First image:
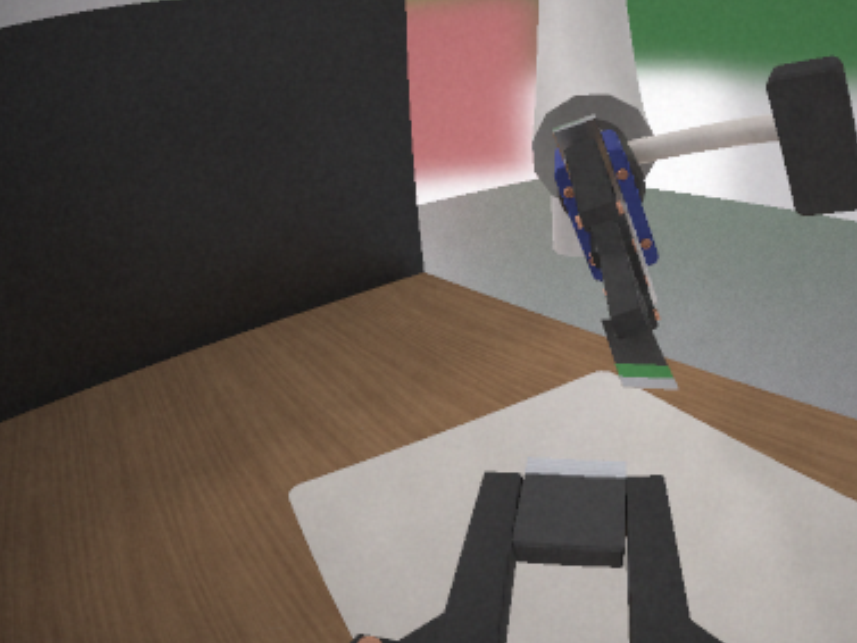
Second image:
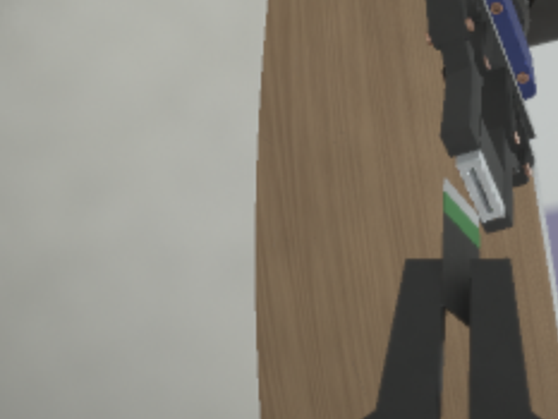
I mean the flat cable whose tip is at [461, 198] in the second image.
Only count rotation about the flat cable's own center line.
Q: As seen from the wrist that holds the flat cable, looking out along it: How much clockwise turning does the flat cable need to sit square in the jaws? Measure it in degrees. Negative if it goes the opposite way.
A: 29
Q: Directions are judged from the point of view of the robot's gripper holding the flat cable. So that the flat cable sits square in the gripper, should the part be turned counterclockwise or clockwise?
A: clockwise
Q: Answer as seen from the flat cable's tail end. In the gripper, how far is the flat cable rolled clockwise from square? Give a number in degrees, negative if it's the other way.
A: -29
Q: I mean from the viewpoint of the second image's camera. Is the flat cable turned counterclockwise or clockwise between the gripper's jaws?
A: counterclockwise
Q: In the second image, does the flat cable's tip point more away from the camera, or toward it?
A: away
